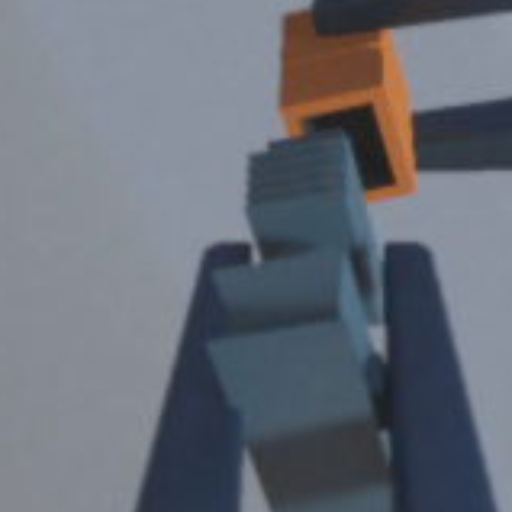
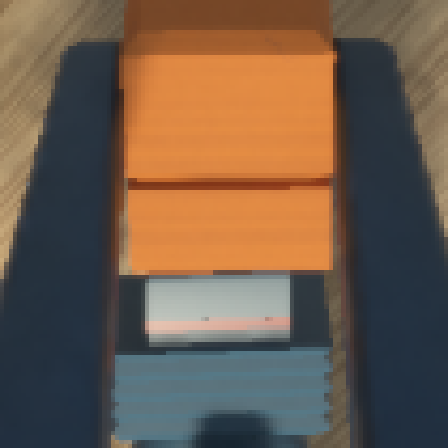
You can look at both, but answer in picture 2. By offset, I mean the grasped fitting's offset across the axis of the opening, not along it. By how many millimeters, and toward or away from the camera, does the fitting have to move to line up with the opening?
4 mm toward the camera.
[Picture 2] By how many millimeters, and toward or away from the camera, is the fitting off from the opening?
4 mm away from the camera.
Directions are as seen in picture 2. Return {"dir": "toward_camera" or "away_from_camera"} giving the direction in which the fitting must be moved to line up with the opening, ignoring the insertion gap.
{"dir": "toward_camera"}
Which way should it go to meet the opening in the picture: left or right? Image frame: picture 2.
Right
